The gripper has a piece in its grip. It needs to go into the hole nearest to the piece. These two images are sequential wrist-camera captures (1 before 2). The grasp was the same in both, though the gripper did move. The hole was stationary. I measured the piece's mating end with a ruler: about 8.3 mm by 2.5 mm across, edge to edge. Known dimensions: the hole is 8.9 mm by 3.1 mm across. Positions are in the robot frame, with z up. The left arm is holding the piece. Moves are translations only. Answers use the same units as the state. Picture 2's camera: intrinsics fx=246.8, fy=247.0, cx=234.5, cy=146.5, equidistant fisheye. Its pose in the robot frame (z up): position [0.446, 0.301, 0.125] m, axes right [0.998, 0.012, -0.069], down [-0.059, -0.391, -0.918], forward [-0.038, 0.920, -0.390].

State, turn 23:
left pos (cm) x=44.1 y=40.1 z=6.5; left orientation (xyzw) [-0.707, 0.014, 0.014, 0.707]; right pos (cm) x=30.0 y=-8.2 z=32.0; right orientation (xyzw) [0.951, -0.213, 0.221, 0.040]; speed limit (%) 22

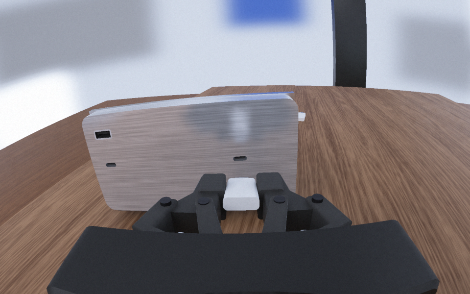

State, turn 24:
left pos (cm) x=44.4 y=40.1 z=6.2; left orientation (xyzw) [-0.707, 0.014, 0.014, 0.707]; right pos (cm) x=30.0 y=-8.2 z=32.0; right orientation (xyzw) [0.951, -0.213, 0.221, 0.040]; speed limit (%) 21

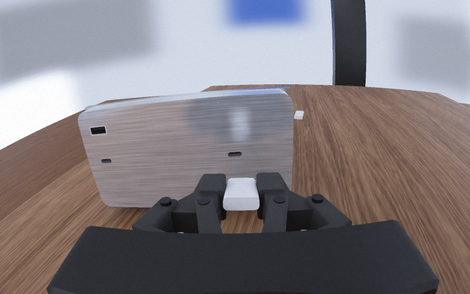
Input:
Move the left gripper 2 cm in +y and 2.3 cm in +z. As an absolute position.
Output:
x=44.4 y=42.1 z=8.5

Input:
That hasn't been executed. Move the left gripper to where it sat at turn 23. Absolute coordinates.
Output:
x=44.1 y=40.1 z=6.5

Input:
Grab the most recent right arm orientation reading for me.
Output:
[0.951, -0.213, 0.221, 0.040]
